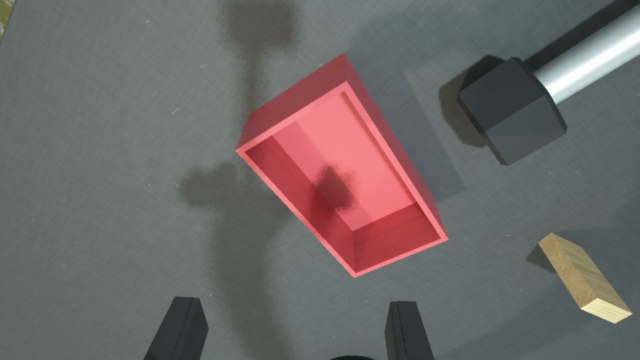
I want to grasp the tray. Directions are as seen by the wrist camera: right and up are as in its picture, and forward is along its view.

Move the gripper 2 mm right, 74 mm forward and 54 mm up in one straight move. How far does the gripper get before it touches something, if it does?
All the way
